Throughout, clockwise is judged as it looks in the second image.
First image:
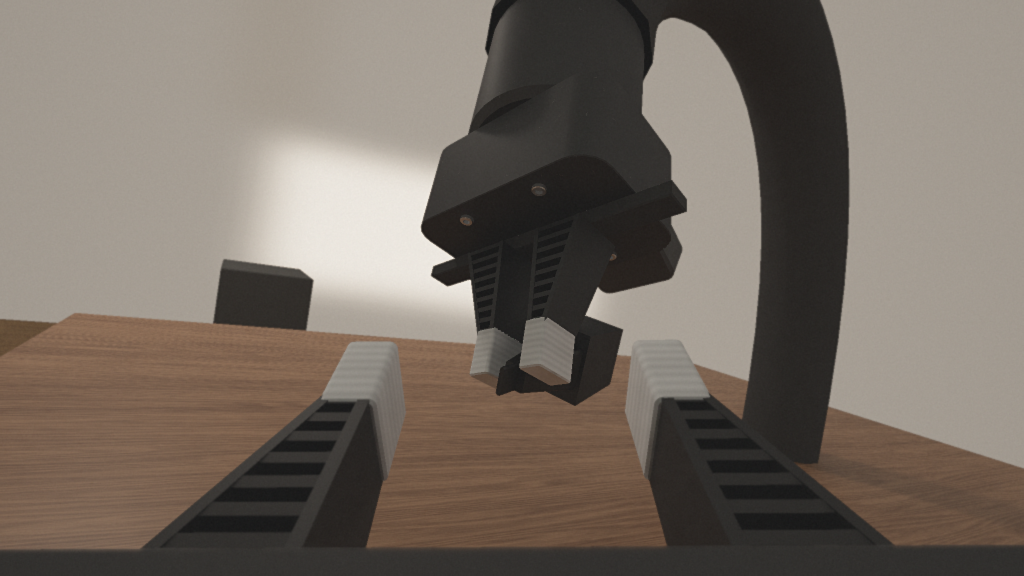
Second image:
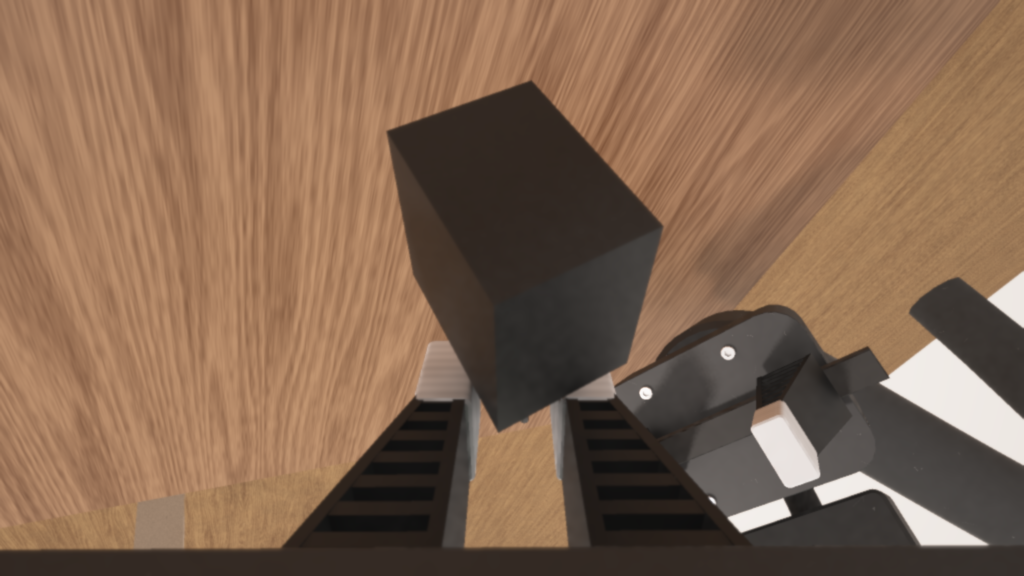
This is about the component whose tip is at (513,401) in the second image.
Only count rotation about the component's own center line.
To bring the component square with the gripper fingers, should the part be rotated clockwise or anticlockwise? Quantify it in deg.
clockwise, 28.6°

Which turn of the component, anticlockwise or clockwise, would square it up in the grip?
clockwise
